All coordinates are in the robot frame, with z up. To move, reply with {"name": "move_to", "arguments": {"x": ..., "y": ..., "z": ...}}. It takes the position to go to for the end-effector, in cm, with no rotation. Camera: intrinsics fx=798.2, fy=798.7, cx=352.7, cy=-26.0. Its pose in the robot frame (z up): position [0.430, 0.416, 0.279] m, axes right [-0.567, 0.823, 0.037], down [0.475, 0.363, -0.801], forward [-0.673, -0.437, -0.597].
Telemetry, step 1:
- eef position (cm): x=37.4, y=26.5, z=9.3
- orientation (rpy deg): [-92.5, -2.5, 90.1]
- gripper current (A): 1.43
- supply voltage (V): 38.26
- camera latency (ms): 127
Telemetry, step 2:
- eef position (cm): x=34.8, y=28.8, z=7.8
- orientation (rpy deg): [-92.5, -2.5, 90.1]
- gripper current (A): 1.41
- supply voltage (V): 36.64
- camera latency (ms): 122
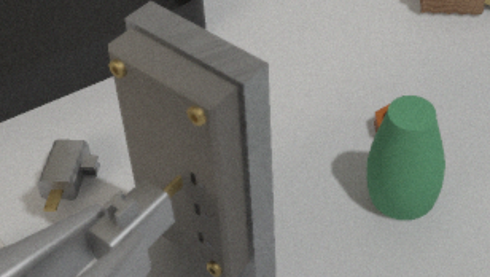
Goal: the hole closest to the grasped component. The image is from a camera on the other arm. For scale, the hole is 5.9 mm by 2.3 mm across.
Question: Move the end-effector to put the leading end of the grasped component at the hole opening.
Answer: {"name": "move_to", "arguments": {"x": 34.5, "y": 29.1, "z": 7.8}}

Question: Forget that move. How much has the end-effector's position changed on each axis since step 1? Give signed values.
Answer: x=-2.6, y=2.3, z=-1.5

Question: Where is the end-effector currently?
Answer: x=34.8, y=28.8, z=7.8
